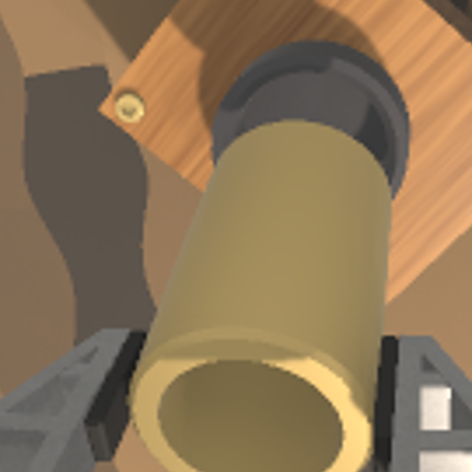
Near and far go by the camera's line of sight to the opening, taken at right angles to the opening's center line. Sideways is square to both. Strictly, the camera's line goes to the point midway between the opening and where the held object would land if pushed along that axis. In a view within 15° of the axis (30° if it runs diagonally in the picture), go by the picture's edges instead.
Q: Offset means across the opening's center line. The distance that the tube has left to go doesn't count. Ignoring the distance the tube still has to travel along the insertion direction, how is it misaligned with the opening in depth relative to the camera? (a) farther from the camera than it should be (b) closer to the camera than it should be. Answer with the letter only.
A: b
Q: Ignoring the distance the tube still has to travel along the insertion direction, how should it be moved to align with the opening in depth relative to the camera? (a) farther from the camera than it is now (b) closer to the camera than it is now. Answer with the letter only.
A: a
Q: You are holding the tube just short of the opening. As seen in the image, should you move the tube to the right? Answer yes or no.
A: No
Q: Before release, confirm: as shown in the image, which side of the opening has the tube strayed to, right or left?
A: Right
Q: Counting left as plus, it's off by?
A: -1.8 mm
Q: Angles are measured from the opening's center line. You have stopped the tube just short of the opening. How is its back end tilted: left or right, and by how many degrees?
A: Right, 3.4°
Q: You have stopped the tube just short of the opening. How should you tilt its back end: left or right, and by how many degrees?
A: Left, 3.4°
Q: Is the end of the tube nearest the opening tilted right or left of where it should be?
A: left
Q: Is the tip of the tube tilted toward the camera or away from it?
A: toward
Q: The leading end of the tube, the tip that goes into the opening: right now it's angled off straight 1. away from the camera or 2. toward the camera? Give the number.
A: 2
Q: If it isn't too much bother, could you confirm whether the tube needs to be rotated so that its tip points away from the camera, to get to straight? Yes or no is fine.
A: Yes
